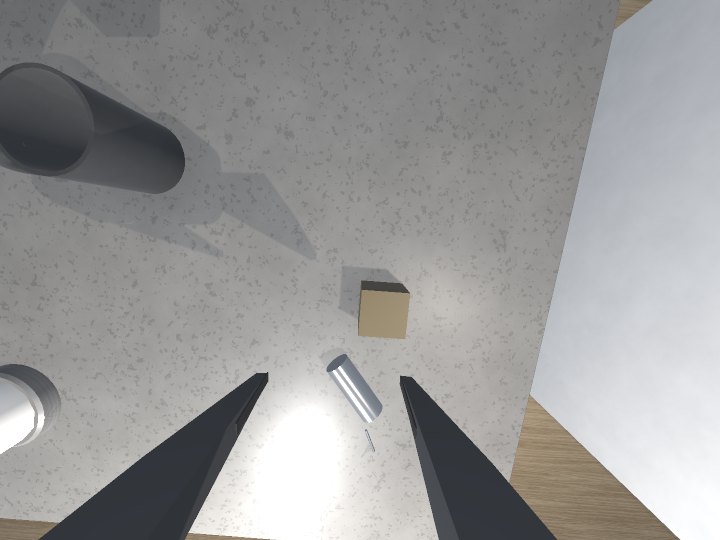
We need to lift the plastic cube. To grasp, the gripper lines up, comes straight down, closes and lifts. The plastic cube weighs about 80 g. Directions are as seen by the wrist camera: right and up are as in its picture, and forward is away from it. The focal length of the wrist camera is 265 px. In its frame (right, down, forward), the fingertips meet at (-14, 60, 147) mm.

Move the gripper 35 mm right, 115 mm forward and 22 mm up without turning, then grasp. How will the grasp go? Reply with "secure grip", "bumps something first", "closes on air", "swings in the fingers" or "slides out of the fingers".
secure grip

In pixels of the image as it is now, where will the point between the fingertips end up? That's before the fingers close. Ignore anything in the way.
(381, 308)

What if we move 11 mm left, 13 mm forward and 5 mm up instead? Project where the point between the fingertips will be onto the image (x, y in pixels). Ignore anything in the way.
(319, 360)

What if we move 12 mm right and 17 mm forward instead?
(356, 366)
